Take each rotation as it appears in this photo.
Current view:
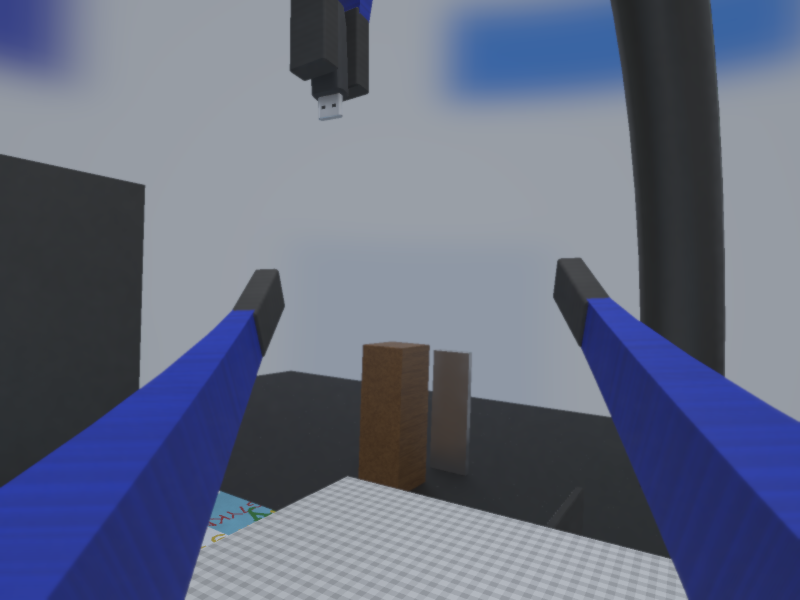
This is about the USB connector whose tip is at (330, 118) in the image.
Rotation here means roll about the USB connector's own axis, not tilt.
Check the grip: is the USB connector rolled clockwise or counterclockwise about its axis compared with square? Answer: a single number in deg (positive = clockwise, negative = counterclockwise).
11
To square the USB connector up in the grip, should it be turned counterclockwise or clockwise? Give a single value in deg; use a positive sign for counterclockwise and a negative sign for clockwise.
11
